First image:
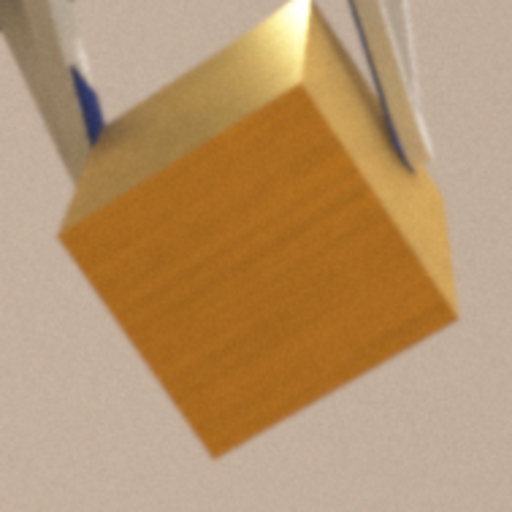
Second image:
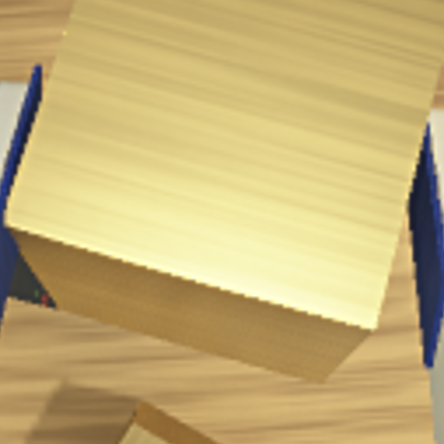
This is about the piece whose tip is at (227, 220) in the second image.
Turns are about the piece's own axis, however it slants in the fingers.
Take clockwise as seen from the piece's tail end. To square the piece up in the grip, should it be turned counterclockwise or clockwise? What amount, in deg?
Counterclockwise, 12 degrees
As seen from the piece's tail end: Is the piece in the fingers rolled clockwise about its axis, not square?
Yes
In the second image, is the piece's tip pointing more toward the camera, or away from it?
Away
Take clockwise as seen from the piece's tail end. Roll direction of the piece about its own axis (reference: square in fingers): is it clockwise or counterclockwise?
Clockwise
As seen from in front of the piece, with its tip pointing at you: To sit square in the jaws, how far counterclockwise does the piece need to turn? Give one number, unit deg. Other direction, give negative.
-12
